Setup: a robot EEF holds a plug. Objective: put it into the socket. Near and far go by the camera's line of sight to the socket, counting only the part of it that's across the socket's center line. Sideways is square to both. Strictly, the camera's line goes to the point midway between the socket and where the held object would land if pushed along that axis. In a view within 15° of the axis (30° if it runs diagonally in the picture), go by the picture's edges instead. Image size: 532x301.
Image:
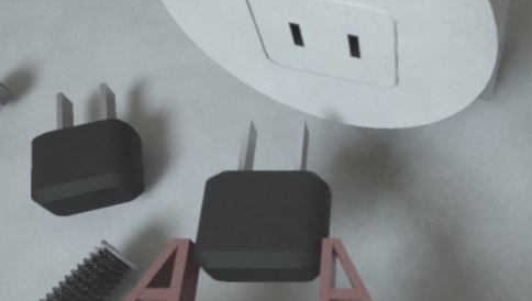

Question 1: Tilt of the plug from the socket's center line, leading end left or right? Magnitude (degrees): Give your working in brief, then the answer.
Leading end at [277, 124]
30 mm back along its center line: [264, 241]
If it were straight, that would be at [231, 237]
The difference has a component of 31.9 px right
At about 4.7 px/mm, that's 31.9 / 4.7 = 6.8 mm
Its tail end leans asin(6.8 / 30) = 13° that way, so its leading end points left
=> 13° left
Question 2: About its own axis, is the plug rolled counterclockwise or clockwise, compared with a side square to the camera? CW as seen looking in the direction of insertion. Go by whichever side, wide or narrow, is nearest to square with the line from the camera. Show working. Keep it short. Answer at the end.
Across its leading end, its midline runs from [248, 124] to [307, 124]
Square to the camera, that would run from [247, 120] to [307, 128]
So it's rolled about 15° counterclockwise
=> counterclockwise
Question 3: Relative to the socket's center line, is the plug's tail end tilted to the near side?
yes
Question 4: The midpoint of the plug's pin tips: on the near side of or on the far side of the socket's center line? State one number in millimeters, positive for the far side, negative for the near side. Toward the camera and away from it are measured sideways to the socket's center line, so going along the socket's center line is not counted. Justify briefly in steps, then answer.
Leading end at [277, 124], socket at [325, 40]
Gap along the axis ≈ 10.3 mm
Pushed straight in, it lands at [291, 90]
Its miss has a component of 58.7 px to the far side
Scale that way ≈ 2.4 px/mm
Offset = 58.7 / 2.4 = 24.5 mm
=> 24.5
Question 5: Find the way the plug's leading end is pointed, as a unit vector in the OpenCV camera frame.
[0.00, -0.91, 0.42]
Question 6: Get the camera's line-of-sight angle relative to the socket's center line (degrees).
54
